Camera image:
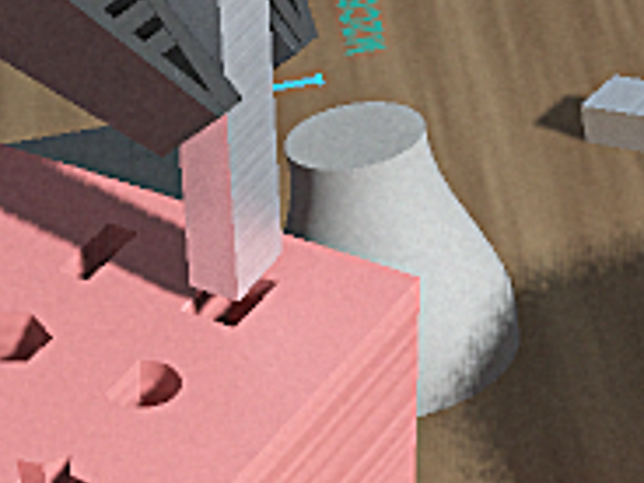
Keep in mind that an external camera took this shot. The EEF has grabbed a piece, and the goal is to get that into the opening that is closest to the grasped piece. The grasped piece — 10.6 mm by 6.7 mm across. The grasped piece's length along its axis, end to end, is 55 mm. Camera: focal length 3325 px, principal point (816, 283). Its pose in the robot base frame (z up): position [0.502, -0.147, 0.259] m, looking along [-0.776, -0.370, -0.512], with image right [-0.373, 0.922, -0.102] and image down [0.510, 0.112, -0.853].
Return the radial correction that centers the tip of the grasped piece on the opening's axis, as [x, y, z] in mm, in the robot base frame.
[1.1, -0.2, 0.0]
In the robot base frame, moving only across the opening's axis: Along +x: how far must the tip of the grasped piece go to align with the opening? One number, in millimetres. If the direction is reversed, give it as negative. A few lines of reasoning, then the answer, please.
Move right ≈ -0.7 mm, along [-0.51, 0.84, -0.18]
Move to the far side ≈ -0.9 mm, along [-0.86, -0.50, 0.10]
x: -0.7 × -0.51 + -0.9 × -0.86 = 1.1 mm
=> +1.1
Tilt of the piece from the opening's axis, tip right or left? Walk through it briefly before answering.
Tip at (236, 272)
30 mm back along its center line: (223, 72)
If it were straight, that would be at (233, 64)
The difference has a component of 10.3 px left
At about 8.7 px/mm, that's 10.3 / 8.7 = 1.2 mm
Its tail end leans asin(1.2 / 30) = 2° that way, so its tip points right
=> right
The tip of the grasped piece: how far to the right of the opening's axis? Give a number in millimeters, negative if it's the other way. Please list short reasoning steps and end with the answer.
Tip at (236, 272), opening at (230, 294)
Gap along the axis ≈ 2.6 mm
Pushed straight in, it lands at (236, 290)
Its miss has a component of 6.1 px right
Scale that way ≈ 8.29 px/mm
Offset = 6.1 / 8.29 = 0.7 mm
=> +0.7
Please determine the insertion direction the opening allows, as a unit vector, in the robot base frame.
[0.00, -0.21, -0.98]
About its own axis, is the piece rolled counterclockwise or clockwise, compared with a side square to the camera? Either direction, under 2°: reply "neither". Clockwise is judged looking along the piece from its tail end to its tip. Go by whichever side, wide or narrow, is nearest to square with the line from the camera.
clockwise
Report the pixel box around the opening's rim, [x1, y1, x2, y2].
[183, 264, 277, 325]
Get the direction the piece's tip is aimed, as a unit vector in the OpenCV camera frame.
[-0.06, 0.77, 0.63]
